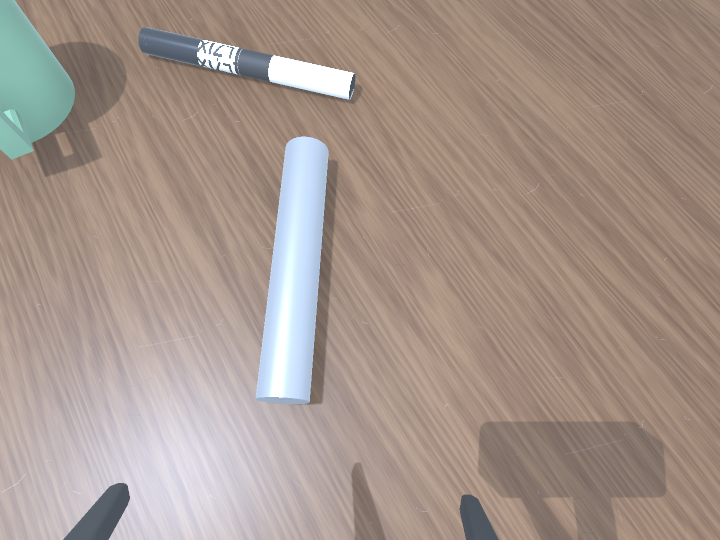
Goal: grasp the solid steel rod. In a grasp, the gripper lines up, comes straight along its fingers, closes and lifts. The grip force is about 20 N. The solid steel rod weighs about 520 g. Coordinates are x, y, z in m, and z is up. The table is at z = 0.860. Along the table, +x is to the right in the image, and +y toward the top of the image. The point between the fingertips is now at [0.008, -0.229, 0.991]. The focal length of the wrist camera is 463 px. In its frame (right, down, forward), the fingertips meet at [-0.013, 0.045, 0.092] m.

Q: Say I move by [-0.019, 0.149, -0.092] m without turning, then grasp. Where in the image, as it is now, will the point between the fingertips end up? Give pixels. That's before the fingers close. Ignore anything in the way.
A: [292, 158]

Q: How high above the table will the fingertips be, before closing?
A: 0.038 m

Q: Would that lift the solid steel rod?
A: No.

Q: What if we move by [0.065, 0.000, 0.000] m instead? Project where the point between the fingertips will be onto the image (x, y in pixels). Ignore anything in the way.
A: [616, 496]

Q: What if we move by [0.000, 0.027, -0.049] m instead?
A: [315, 394]
